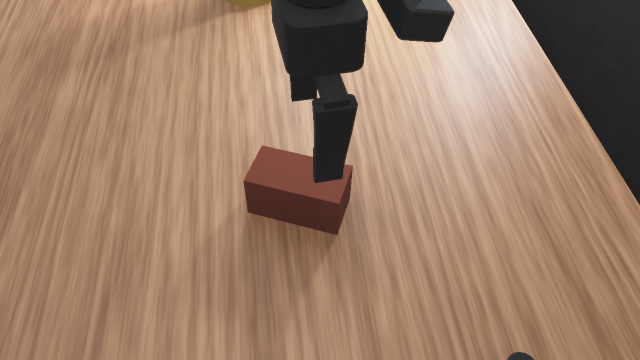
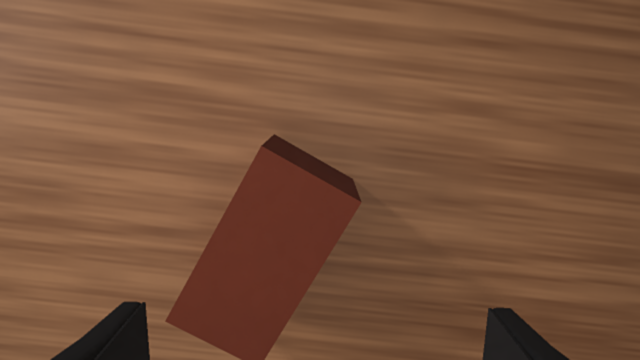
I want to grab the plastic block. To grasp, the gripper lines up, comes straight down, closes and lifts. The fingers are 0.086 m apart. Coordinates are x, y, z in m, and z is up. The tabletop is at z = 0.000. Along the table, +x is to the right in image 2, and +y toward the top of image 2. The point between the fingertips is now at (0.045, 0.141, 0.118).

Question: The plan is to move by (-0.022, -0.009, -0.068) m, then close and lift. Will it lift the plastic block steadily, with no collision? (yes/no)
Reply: no

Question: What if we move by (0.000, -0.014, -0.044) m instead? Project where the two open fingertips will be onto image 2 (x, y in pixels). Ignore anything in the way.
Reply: (201, 302) and (434, 306)
